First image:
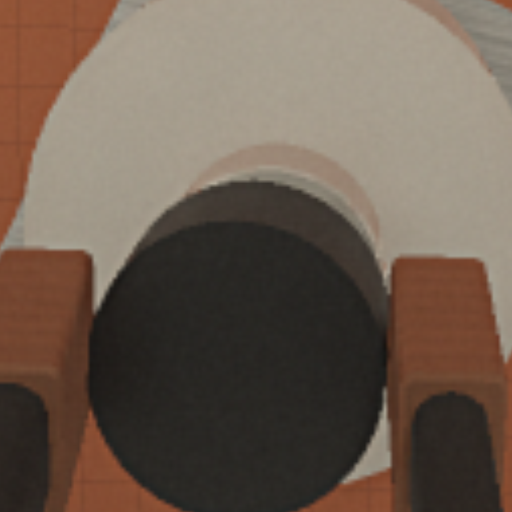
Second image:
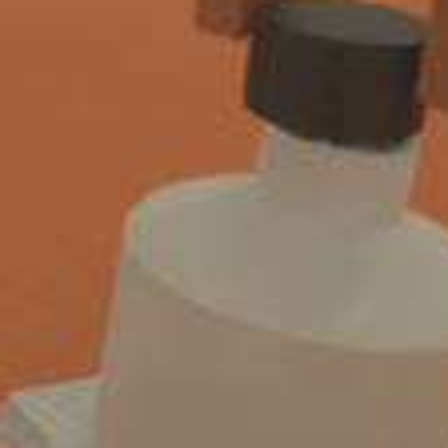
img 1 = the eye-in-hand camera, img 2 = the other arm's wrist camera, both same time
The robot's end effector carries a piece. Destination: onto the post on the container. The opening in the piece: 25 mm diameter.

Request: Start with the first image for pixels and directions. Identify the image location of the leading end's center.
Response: (253, 316)
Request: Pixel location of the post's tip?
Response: (268, 283)
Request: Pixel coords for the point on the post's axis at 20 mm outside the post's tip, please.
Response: (255, 347)
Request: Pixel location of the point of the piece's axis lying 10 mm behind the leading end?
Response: (241, 352)
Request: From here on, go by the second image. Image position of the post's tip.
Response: (343, 125)
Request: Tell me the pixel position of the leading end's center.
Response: (331, 112)
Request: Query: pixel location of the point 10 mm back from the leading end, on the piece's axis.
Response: (341, 49)
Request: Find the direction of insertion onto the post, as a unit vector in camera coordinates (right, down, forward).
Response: [-0.16, 0.93, 0.33]
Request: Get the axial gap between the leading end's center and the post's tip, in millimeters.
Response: 2 mm
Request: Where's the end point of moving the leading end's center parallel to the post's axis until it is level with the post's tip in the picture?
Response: (328, 126)
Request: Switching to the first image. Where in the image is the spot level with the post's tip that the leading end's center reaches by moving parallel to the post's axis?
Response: (255, 309)
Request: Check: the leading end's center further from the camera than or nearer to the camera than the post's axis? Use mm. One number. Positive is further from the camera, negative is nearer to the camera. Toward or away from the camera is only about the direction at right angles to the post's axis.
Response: 3
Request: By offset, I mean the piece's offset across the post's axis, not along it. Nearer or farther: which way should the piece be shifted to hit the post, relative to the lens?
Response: Nearer
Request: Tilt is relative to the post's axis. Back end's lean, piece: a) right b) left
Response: b
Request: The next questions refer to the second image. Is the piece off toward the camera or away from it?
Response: toward
